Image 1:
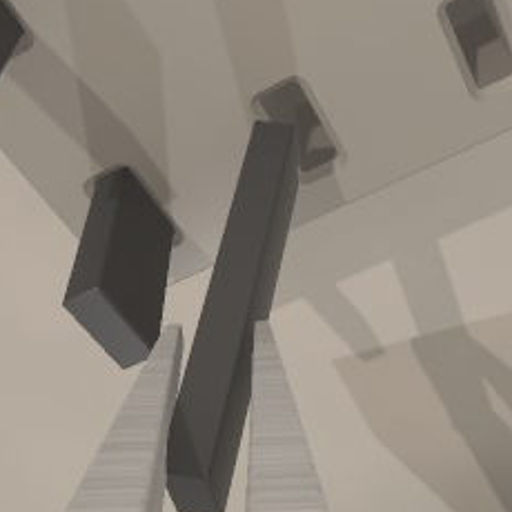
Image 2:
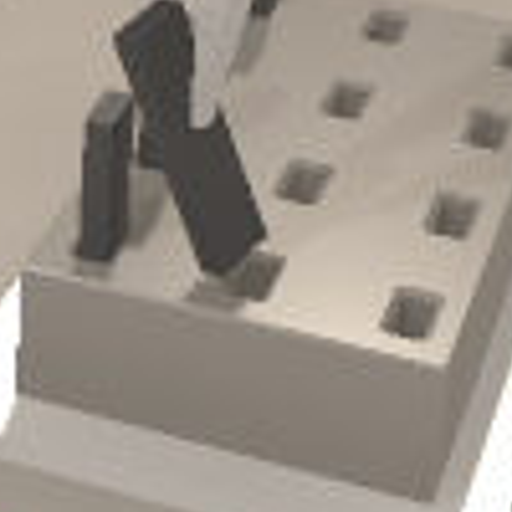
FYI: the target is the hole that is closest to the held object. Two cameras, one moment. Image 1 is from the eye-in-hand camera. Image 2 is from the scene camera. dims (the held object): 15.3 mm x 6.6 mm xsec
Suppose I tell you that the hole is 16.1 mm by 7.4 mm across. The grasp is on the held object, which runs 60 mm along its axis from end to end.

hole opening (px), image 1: [300, 132]
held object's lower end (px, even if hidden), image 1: [277, 153]
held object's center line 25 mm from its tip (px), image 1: [247, 274]
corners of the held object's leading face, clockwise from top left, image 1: [257, 120], [292, 123], [296, 184], [264, 181]
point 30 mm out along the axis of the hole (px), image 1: [308, 232]
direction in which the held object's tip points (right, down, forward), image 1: [0.15, -0.83, 0.54]
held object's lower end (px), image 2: [235, 254]
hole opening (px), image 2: [253, 274]
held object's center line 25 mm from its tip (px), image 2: [199, 159]
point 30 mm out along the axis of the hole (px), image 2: [264, 150]
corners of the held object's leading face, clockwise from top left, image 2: [203, 271], [247, 231], [267, 237], [222, 278]
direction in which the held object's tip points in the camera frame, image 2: [0.36, 0.85, 0.38]
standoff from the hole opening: 4 mm
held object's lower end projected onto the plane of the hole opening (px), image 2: [233, 269]
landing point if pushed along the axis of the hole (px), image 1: [277, 142]
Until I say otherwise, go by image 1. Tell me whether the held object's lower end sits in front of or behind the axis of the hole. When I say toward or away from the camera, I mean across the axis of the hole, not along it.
behind
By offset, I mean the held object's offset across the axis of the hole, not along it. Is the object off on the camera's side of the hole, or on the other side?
the other side
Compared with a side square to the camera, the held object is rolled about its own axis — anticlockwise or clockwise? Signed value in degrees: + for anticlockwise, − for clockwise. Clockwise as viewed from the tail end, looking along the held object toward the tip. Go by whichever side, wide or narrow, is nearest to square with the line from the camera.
13
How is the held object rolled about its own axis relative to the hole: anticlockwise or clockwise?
clockwise
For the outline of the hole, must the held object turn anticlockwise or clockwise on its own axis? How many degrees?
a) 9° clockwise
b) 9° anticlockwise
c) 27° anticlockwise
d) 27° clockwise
c
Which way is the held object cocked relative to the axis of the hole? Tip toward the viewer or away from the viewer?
toward
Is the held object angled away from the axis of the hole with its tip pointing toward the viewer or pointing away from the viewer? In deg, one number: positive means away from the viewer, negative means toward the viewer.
-18
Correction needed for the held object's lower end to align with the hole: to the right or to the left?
right
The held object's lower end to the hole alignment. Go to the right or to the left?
right
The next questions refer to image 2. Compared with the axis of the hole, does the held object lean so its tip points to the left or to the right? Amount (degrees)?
21° right
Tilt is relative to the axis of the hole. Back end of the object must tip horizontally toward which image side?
Right
